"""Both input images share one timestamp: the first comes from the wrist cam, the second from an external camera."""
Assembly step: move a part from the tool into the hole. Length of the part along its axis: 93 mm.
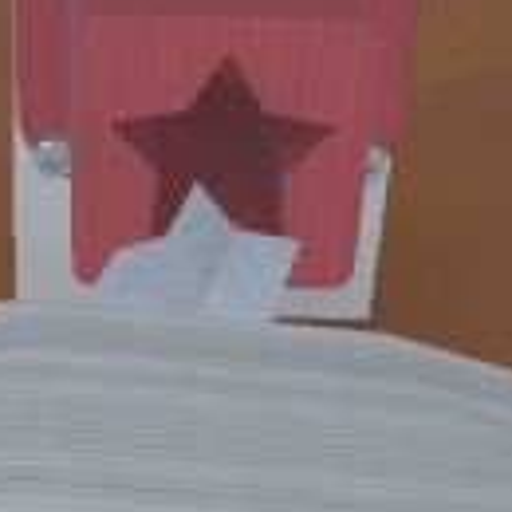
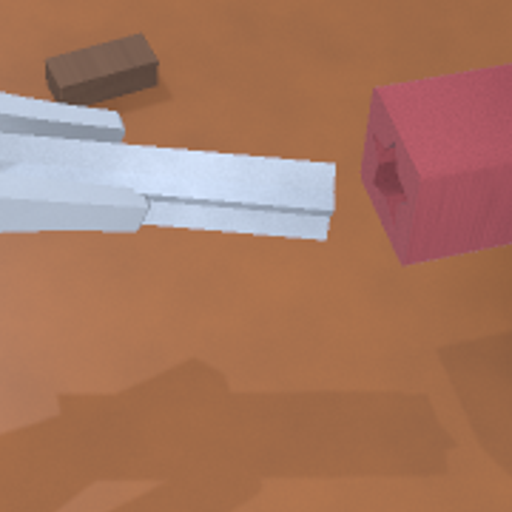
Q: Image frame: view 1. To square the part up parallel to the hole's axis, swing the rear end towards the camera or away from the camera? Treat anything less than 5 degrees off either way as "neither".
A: Away
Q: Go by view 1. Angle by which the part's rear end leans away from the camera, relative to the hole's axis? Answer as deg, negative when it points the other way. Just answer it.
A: -8
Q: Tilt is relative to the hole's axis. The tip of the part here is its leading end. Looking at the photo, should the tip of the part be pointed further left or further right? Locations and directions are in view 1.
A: It should be pointed further left.
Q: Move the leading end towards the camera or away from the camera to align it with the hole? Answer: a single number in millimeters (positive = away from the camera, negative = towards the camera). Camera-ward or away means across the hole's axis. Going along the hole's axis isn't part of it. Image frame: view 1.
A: -5.8
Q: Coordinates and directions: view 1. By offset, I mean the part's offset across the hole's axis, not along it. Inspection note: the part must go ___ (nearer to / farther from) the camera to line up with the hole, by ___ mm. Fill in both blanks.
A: Nearer to, 5.8 mm
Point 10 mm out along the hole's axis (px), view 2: (352, 184)
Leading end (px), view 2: (329, 198)
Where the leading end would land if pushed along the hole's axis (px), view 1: (201, 205)
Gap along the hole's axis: 15.0 mm
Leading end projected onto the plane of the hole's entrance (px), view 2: (383, 188)
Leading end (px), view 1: (212, 273)
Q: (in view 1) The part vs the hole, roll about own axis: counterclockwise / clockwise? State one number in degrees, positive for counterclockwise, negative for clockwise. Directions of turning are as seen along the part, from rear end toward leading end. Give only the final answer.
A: 13
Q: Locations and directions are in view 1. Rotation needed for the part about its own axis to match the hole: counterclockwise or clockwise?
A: Clockwise
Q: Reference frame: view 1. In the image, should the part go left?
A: No
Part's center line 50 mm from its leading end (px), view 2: (139, 181)
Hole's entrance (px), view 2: (388, 177)
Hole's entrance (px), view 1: (222, 158)
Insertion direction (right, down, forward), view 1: [0.00, -0.63, 0.77]
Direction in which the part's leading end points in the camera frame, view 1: [0.30, -0.54, 0.79]
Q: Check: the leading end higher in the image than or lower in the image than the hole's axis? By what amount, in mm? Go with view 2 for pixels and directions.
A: Lower, 2.5 mm
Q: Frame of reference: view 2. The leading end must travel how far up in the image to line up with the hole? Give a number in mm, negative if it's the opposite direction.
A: 2.5
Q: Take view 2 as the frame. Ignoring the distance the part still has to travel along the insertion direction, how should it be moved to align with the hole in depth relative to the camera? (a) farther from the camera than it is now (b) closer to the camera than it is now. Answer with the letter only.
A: b
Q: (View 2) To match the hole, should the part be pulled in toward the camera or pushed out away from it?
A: Pulled in
